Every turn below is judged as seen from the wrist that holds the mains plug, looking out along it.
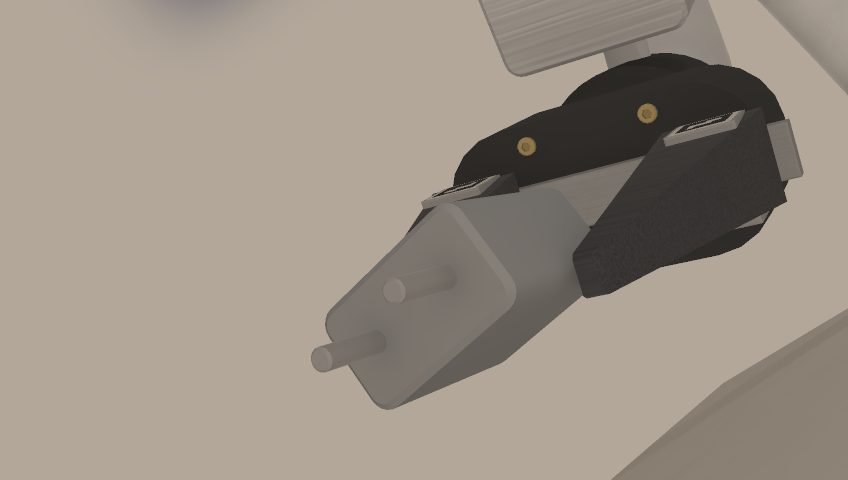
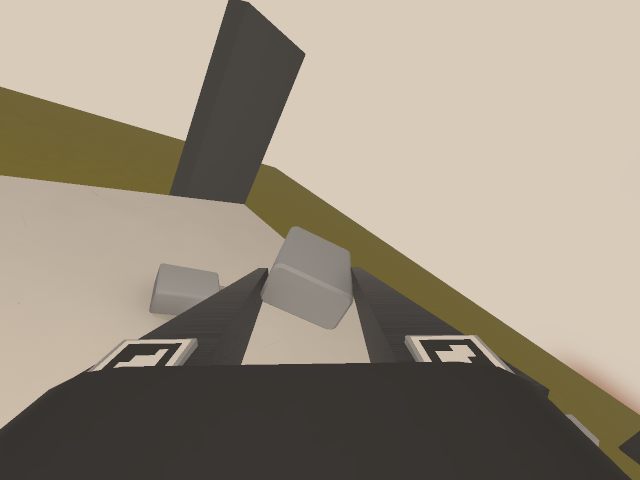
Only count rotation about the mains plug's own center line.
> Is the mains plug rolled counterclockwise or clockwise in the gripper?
clockwise
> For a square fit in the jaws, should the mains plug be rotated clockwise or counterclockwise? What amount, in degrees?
26° counterclockwise
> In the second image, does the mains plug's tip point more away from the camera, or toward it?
away
